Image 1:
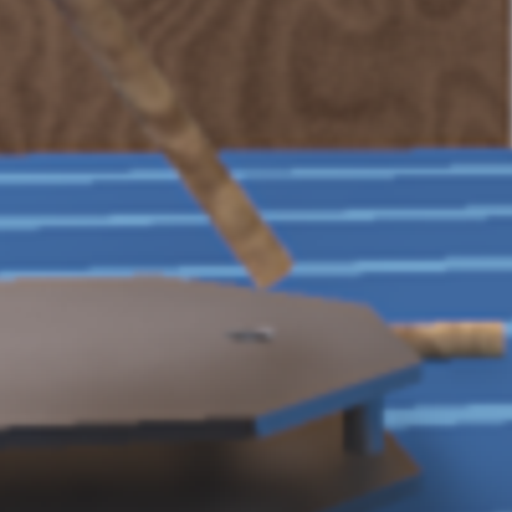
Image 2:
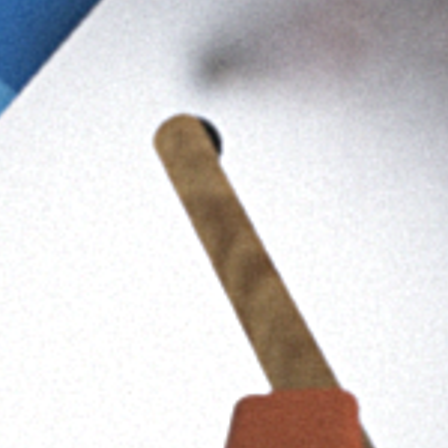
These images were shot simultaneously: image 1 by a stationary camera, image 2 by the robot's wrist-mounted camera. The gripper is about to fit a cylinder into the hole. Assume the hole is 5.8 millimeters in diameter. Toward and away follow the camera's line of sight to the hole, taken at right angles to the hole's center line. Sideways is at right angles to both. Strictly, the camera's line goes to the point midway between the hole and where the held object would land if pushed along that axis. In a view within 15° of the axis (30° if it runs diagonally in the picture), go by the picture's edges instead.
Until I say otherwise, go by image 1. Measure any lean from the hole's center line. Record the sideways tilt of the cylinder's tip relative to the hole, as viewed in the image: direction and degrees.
Right, 33.5°

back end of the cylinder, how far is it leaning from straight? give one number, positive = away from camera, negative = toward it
-8.9°

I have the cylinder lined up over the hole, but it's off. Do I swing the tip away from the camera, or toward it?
Toward the camera.

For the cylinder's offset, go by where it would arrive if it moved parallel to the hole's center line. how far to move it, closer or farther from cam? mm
farther, 1.8 mm

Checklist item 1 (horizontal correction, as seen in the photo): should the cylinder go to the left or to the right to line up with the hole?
Left

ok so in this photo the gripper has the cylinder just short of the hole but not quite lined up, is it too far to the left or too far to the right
too far to the right

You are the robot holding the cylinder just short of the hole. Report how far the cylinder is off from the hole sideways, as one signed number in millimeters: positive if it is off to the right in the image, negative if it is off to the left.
+3.0 mm
